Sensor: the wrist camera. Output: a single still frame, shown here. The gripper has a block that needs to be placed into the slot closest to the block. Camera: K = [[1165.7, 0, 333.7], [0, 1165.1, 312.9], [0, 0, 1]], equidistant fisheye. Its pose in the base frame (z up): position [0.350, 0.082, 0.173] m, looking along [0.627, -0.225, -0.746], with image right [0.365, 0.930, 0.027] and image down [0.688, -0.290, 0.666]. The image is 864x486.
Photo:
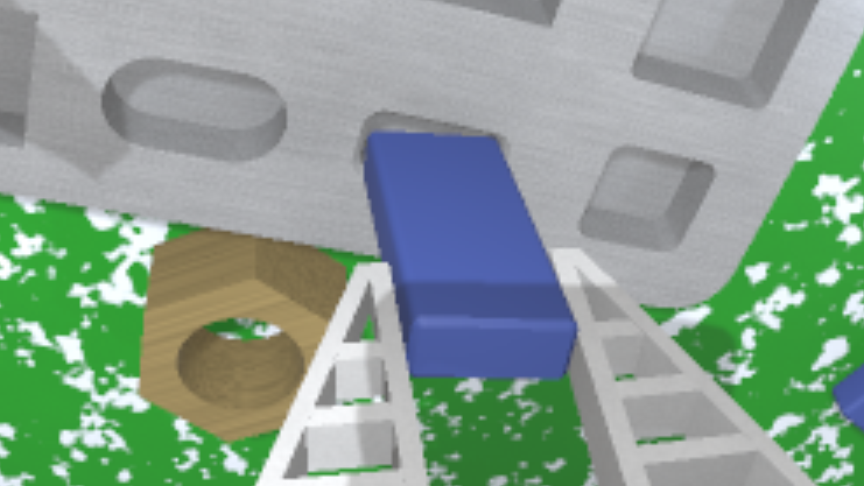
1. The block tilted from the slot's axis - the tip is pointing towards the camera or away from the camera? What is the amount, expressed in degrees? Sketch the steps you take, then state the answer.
Tip at (430, 157)
50 mm back along its center line: (488, 338)
If it were straight, that would be at (464, 371)
The difference has a component of 27.2 px towards the camera
At about 5.47 px/mm, that's 27.2 / 5.47 = 5.0 mm
Its tail end leans asin(5.0 / 50) = 6° that way, so its tip points away from the camera
Final answer: away, 6°
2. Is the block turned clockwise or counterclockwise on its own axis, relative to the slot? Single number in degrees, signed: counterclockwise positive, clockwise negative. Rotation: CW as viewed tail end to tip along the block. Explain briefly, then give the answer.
Across its tip, its midline runs from (370, 154) to (489, 161)
Matched to the slot, that would run from (371, 146) to (487, 168)
So it's rolled about 8° counterclockwise
Final answer: 8
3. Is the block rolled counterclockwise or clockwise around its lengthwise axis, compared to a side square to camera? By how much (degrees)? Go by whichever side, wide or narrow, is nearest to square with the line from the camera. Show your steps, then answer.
Across its tip, its midline runs from (370, 154) to (489, 161)
Square to the camera, that would run from (372, 176) to (488, 138)
So it's rolled about 24° clockwise
Final answer: clockwise, 24°
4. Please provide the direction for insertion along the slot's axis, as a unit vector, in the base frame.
[0.00, 0.00, -1.00]
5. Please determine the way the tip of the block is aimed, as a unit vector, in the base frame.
[0.08, -0.09, -0.99]
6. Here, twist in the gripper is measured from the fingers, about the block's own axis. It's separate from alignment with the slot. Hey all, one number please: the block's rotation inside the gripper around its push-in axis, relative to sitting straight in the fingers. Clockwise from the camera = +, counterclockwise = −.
8°
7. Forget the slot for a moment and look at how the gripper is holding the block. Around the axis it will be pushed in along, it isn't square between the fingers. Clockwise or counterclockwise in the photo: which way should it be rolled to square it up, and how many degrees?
counterclockwise, 8 degrees
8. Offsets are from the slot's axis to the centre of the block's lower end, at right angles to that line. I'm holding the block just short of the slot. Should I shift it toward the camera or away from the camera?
I should shift it away from the camera.
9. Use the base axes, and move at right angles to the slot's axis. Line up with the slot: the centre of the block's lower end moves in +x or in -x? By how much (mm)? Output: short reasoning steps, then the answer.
Move right ≈ 0.3 mm, along [0.19, 0.98, 0.00]
Move away from the camera ≈ 5.0 mm, along [0.98, -0.19, 0.00]
x: 0.3 × 0.19 + 5.0 × 0.98 = 5.0 mm
Final answer: +x, 5.0 mm
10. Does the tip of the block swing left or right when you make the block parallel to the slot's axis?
right
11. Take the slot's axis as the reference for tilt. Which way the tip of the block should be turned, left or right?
It should be turned to the right.
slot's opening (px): (431, 155)
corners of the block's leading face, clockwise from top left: (373, 132), (493, 140), (485, 181), (367, 174)
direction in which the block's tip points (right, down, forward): [-0.08, -0.58, 0.81]
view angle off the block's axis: 29°
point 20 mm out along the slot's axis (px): (443, 226)
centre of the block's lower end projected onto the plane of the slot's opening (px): (426, 132)
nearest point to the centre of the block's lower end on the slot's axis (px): (436, 181)
